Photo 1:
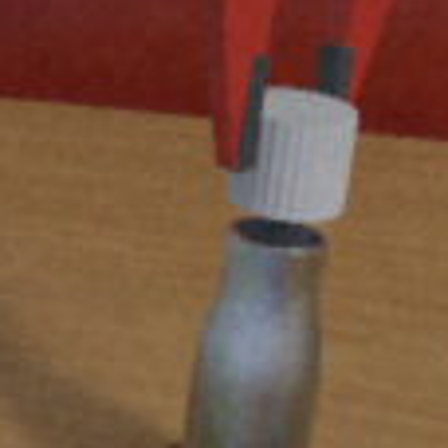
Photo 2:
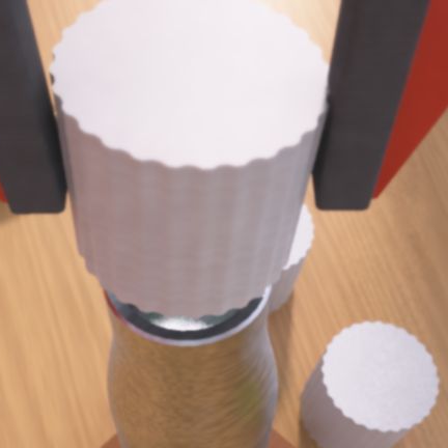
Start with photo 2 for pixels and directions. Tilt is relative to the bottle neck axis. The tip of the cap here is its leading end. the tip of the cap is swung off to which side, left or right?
left
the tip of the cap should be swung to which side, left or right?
right
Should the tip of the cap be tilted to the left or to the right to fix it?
The tip should be tilted to the right.
